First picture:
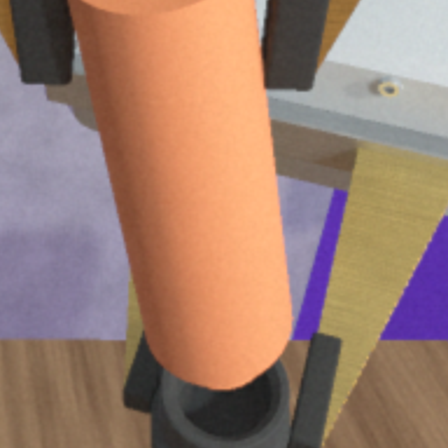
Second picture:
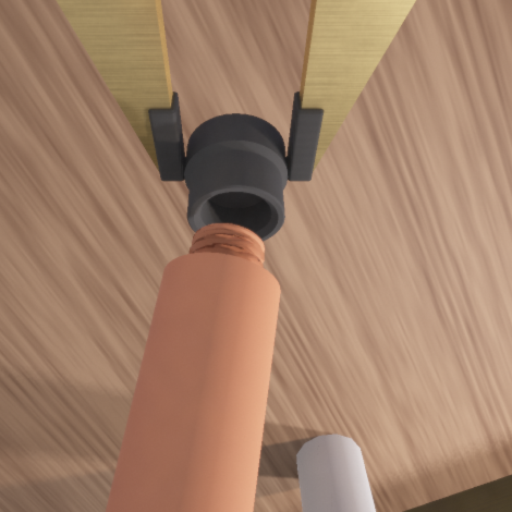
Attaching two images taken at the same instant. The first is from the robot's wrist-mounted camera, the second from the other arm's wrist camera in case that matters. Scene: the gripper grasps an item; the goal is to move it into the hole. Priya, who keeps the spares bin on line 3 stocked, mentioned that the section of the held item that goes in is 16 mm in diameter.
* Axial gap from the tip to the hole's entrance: 8.6 mm

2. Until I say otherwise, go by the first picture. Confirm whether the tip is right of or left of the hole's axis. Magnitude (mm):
Left, 1.2 mm

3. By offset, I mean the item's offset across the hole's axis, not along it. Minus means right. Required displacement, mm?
-1.2 mm
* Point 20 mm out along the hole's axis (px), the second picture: (236, 297)
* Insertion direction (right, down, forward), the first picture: [-0.02, 0.62, 0.78]
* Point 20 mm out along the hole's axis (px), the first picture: (232, 331)

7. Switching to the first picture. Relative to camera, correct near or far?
Near

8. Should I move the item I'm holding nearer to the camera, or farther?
I should move it nearer.
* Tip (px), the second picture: (228, 243)
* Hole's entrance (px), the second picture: (236, 219)
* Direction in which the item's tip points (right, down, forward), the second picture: [0.14, -0.77, 0.63]
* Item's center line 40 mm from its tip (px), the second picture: (191, 450)
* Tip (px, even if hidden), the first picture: (223, 347)
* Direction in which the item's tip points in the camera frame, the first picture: [0.12, 0.63, 0.76]
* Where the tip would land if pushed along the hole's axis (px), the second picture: (229, 212)
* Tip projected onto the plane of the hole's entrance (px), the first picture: (220, 371)
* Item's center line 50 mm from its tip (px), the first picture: (190, 161)

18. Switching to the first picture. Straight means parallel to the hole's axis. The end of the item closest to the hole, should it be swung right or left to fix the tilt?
It should be swung left.

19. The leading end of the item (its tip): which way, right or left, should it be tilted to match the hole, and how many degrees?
Left, 8°
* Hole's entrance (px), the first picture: (224, 387)

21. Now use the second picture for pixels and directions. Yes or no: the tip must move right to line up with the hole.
Yes

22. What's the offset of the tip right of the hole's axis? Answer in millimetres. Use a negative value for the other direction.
-1.5
